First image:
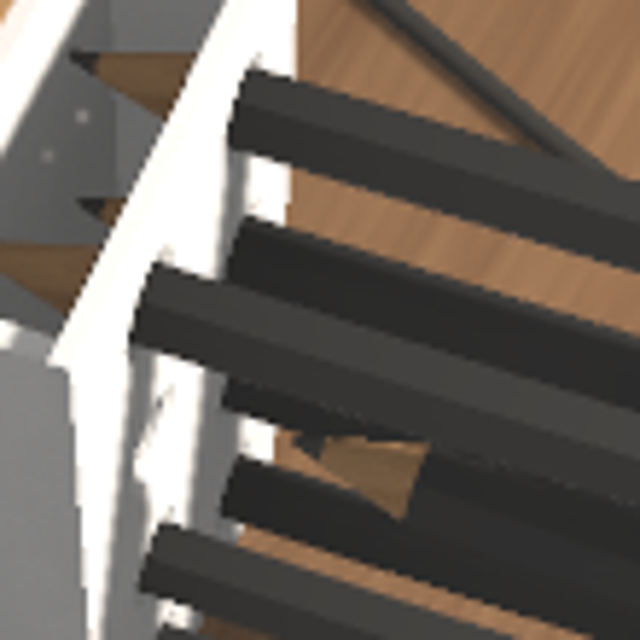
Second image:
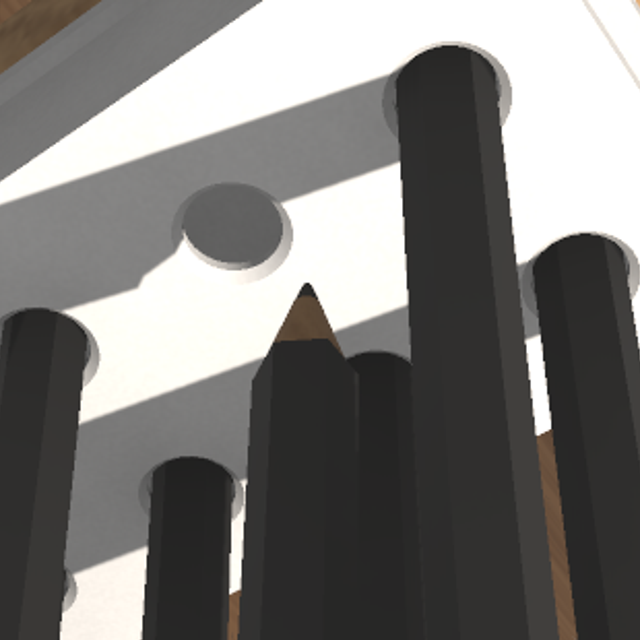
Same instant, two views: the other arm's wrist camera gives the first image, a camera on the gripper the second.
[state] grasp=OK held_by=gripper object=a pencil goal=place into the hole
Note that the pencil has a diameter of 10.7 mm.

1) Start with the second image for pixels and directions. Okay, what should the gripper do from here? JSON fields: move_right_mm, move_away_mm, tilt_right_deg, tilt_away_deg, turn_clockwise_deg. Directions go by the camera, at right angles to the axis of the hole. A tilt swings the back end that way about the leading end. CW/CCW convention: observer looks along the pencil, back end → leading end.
{"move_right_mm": -8.2, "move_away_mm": 6.0, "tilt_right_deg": 1, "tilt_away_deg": 2, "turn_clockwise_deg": 0}
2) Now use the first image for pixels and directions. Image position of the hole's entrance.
(153, 440)
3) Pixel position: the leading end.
(293, 439)
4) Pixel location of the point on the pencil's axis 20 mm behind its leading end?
(460, 499)
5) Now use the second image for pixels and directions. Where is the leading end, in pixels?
(307, 287)
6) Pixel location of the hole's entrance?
(232, 235)
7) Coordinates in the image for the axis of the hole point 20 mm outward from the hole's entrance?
(228, 350)
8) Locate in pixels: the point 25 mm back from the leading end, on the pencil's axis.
(303, 443)
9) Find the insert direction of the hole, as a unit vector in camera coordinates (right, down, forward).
[0.00, -0.79, 0.61]
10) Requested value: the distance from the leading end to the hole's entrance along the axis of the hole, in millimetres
16.9 mm
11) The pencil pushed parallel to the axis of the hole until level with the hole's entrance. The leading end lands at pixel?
(306, 190)
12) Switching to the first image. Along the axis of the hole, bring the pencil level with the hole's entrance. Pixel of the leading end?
(153, 393)
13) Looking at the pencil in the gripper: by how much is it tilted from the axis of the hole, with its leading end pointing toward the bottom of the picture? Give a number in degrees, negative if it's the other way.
-2
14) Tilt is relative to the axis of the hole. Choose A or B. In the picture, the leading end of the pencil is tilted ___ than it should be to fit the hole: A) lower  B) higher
B
